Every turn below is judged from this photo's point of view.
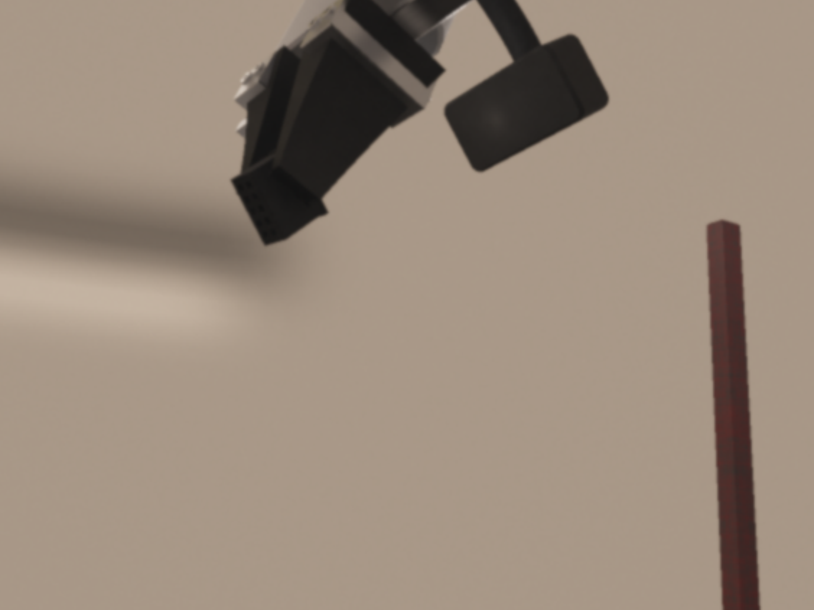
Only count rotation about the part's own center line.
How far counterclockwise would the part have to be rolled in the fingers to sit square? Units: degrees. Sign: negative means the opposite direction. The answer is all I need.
8

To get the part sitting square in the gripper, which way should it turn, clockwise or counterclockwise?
Counterclockwise
